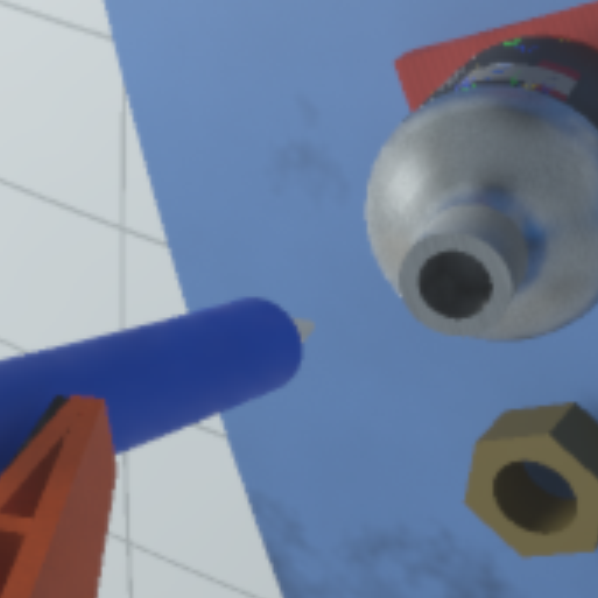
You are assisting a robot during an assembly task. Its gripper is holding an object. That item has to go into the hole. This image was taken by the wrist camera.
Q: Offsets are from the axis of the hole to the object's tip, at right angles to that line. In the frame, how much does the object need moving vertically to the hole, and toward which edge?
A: 7 mm, toward the bottom edge
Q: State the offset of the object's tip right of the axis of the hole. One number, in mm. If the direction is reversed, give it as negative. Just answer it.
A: -11
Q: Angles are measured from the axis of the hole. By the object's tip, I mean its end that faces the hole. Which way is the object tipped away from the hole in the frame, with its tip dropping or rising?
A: dropping
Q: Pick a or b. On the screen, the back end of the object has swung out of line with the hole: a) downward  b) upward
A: b
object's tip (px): (308, 326)
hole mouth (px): (454, 285)
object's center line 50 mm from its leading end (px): (112, 393)
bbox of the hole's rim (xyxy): [417, 250, 492, 318]
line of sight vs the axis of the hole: 22.6°
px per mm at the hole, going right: 6.5
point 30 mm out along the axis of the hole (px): (410, 355)
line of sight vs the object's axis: 24.5°
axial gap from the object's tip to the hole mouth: 41 mm
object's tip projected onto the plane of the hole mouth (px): (386, 236)
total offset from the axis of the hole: 13 mm
